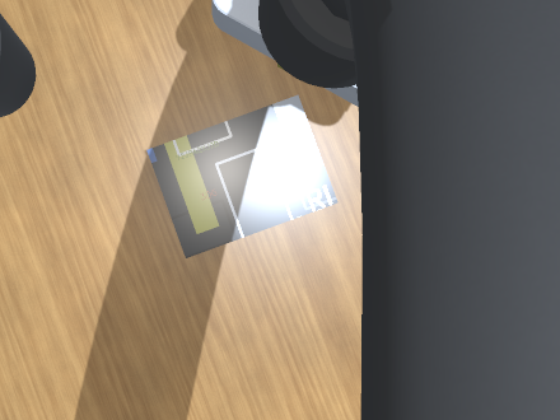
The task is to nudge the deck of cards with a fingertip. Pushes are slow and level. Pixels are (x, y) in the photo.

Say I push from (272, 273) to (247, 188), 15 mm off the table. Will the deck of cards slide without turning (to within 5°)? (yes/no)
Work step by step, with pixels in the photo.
In the photo, it goes mostly up.
The center of mass is at (241, 176).
The push's line passes through the center of mass.
Pushing up, through the center of mass, slides it with almost no turn.
Answer: yes
